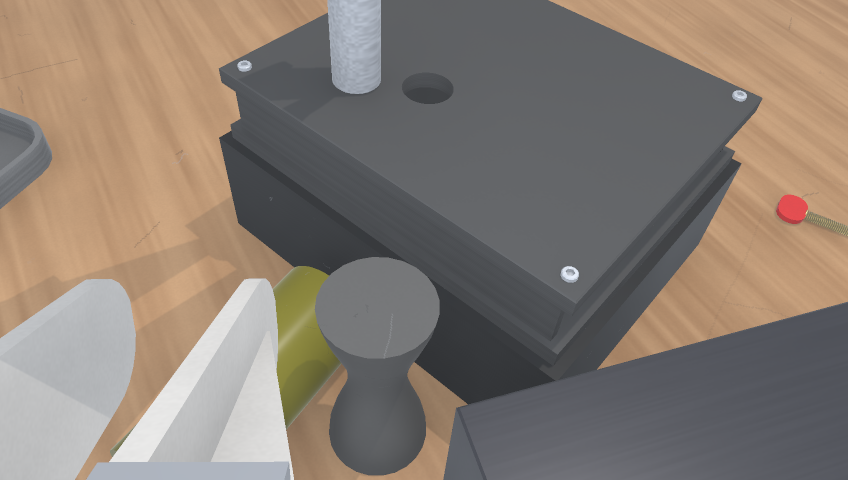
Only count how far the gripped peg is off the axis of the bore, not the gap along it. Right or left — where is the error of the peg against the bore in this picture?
Left

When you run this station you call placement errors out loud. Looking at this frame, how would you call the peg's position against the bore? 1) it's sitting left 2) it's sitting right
1

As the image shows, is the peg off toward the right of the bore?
No

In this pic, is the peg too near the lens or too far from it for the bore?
Too far

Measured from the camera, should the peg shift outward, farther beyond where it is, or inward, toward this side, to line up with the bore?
Inward
